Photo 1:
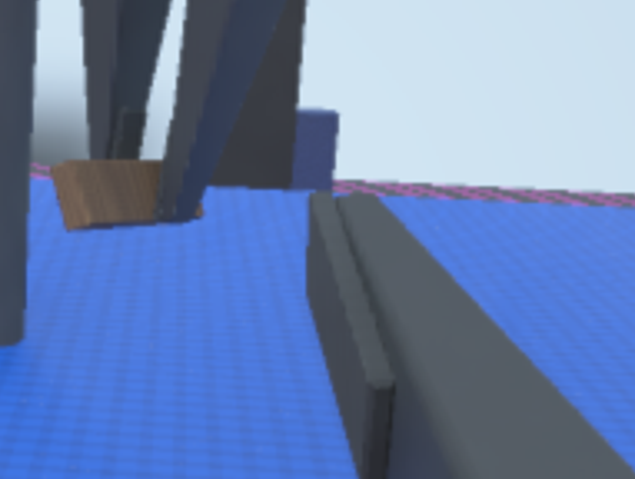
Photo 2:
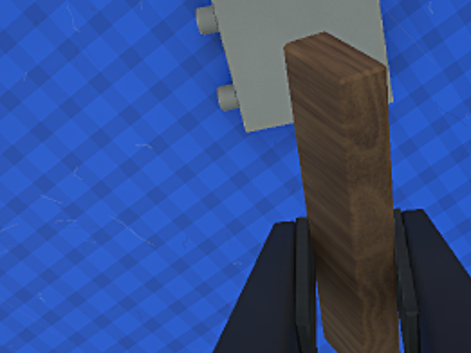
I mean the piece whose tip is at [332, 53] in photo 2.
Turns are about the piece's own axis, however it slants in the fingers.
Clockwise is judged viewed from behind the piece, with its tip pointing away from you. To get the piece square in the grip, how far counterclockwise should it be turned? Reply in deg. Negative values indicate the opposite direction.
28.6
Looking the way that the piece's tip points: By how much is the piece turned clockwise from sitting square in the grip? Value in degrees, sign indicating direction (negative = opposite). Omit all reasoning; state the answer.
28.6
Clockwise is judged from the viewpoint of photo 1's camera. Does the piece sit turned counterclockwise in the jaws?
yes
